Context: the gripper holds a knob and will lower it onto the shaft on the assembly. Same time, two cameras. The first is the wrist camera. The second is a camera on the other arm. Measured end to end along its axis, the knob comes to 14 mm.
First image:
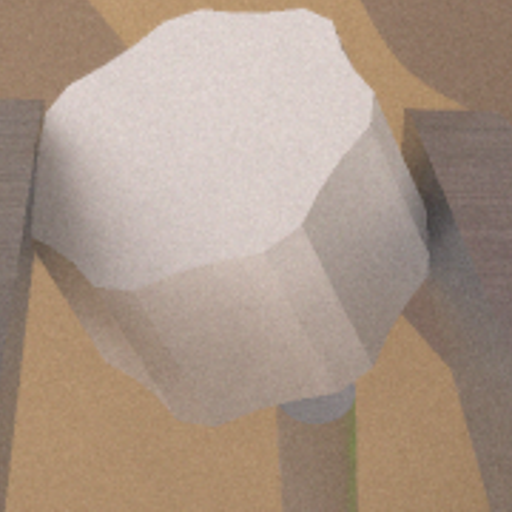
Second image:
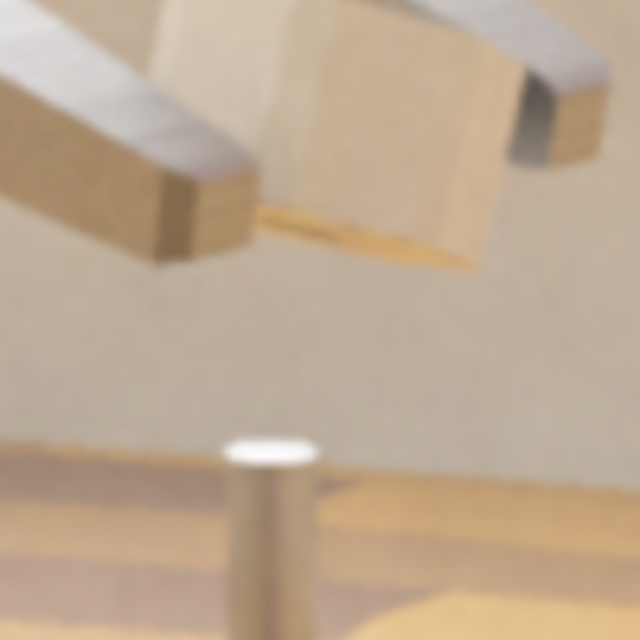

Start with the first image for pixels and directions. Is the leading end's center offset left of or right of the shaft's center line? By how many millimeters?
3.2 mm left
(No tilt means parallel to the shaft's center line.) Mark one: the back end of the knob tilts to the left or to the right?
left
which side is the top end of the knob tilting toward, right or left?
left
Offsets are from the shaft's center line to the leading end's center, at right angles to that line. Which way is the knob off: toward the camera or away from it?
Toward the camera, 1.5 mm.
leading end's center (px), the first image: x=263, y=272
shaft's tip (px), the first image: x=315, y=390
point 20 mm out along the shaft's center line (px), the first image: x=306, y=191
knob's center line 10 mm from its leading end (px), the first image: x=209, y=172
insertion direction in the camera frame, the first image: [0.09, 0.83, 0.55]
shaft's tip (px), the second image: x=271, y=452
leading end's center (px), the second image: x=295, y=228
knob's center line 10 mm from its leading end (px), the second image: x=331, y=76
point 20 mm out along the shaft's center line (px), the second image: x=271, y=141
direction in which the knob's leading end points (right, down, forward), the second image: [-0.23, 0.97, 0.05]
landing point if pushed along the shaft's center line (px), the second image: x=295, y=442
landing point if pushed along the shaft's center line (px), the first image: x=271, y=408
